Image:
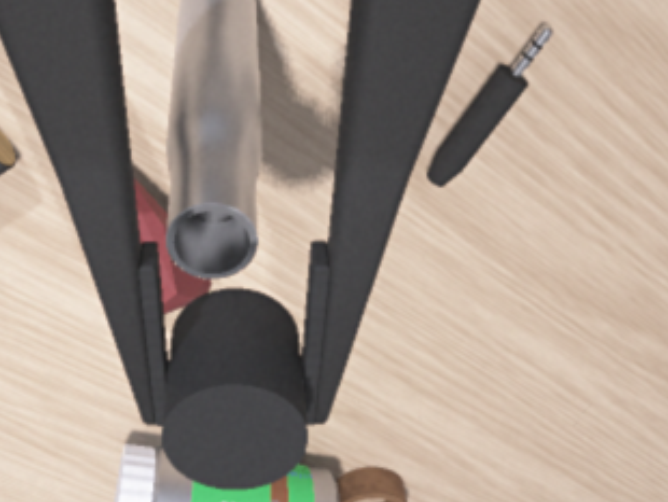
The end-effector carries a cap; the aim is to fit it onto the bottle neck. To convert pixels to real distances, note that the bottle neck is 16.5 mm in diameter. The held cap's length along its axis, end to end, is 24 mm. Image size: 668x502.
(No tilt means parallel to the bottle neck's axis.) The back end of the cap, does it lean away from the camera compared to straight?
No
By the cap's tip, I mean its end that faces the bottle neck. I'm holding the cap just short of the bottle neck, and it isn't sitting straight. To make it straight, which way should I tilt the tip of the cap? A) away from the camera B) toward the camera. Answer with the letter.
B
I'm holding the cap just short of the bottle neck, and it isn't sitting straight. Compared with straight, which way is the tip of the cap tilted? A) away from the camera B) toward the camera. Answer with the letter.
A
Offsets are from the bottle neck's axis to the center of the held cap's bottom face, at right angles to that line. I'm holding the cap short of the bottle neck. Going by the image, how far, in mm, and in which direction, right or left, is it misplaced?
4 mm, right
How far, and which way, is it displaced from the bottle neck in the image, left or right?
4 mm right
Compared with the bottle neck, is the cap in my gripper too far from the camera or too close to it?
It's too far from the camera.
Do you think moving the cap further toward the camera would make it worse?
No
